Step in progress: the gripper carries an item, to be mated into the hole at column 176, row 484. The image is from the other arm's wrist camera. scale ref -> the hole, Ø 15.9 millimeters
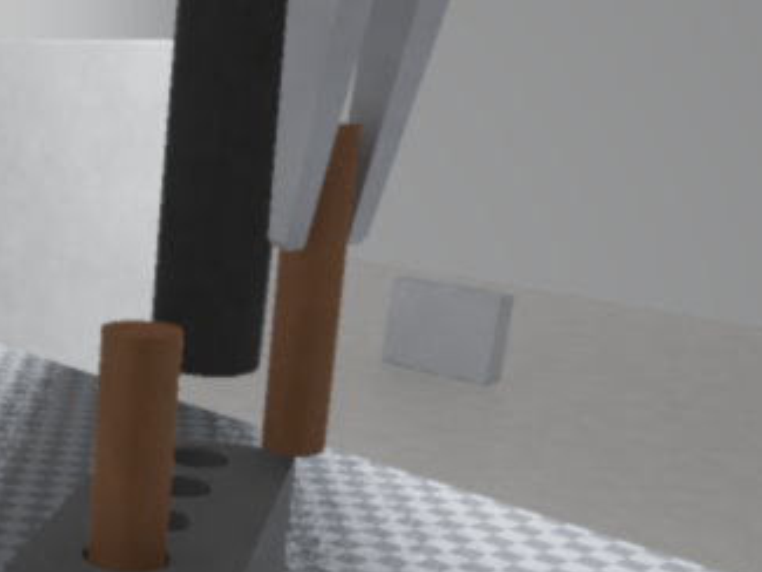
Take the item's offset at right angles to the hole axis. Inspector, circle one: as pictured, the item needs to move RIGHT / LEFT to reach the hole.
Left
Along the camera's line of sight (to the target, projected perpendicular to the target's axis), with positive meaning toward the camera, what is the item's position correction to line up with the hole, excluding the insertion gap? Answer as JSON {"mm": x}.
{"mm": 22.5}
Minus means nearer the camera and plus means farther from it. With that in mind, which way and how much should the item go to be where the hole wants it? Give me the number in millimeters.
-22.5 mm
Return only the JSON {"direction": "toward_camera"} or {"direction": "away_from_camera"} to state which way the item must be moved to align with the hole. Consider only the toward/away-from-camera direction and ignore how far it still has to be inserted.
{"direction": "toward_camera"}
